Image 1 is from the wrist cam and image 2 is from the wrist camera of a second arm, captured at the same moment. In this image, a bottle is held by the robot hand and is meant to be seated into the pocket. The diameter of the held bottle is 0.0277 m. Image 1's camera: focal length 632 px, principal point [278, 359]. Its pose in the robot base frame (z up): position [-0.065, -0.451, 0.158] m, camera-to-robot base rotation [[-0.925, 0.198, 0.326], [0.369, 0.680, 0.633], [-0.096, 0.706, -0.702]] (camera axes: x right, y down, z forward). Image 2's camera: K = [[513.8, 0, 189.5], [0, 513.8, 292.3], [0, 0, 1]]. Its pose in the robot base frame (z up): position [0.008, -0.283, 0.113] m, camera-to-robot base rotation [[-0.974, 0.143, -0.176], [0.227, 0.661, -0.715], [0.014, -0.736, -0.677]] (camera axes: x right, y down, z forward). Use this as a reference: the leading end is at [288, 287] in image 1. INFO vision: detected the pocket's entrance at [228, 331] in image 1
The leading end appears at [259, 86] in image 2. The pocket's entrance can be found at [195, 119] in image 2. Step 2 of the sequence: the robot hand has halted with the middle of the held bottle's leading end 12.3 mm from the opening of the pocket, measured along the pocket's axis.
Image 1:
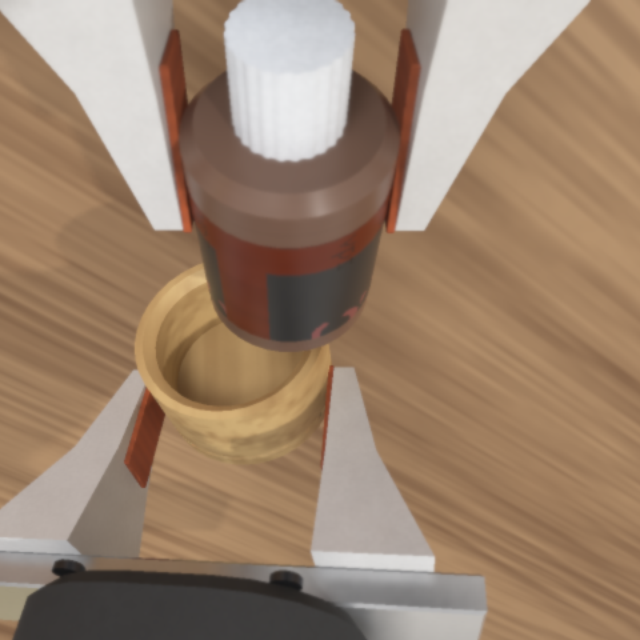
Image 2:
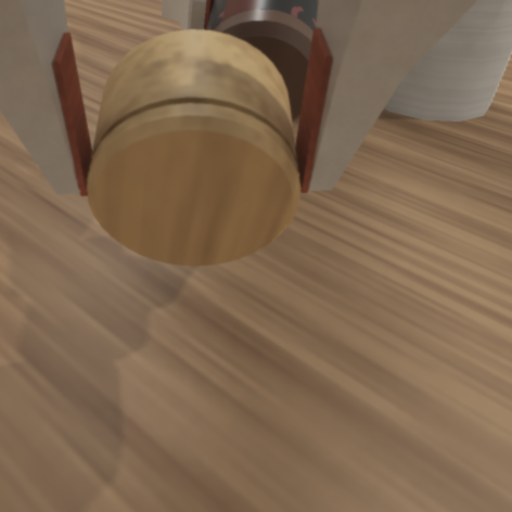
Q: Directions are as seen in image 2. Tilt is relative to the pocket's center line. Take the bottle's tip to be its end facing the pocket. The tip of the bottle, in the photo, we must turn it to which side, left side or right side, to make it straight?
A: right

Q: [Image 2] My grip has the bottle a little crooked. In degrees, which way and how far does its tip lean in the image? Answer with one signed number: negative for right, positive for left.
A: 9°

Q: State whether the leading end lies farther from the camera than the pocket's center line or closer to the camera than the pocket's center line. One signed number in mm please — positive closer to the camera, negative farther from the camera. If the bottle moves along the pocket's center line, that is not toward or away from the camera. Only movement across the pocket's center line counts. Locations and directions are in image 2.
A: -2.0

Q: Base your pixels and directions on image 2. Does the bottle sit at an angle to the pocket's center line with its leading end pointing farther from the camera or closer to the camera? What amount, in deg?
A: farther, 3 degrees

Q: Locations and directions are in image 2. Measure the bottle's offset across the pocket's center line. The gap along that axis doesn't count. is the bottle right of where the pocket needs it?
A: yes
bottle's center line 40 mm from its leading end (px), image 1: [289, 104]
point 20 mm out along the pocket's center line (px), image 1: [201, 266]
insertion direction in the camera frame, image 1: [0.15, 0.50, 0.85]
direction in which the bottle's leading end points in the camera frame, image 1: [0.01, 0.44, 0.90]
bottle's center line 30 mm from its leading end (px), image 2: [271, 4]
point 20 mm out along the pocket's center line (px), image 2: [196, 60]
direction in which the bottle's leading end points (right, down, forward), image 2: [-0.16, 0.86, -0.48]
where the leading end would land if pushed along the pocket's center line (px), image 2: [262, 124]
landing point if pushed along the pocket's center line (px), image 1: [297, 325]

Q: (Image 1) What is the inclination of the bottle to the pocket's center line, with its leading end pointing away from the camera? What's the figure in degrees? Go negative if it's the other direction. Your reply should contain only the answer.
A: 6
